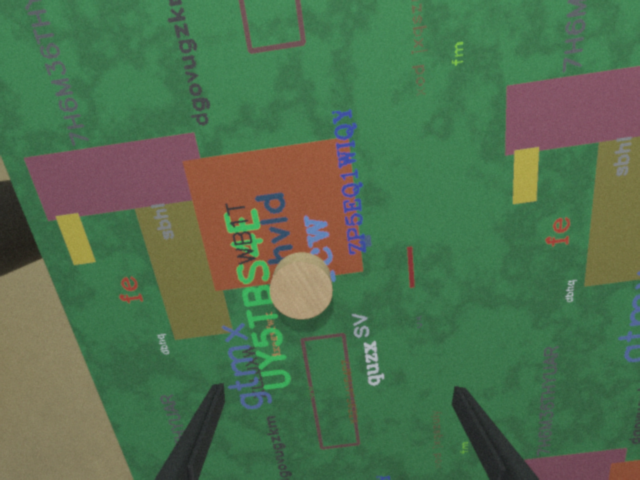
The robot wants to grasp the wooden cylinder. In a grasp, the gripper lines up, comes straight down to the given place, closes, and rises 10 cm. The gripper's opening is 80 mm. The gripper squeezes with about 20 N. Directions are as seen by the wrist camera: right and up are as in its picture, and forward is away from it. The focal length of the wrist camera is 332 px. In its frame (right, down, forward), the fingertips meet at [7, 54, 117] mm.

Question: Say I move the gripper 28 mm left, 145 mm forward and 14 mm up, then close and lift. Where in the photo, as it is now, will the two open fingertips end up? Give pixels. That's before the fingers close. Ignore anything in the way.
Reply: [242, 289] and [344, 291]

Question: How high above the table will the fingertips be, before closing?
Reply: 12 mm

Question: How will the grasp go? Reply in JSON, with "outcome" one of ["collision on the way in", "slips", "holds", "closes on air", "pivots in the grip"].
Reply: {"outcome": "holds"}

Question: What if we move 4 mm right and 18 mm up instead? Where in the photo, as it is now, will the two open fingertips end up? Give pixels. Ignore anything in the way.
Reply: [237, 340] and [464, 343]

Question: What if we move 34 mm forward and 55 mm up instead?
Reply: [246, 235] and [422, 238]

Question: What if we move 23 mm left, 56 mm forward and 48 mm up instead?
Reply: [211, 249] and [364, 252]

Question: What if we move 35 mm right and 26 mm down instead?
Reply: [325, 467] and [551, 469]

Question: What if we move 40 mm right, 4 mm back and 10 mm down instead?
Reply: [339, 426] and [574, 428]

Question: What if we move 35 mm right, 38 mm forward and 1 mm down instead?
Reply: [324, 357] and [494, 359]
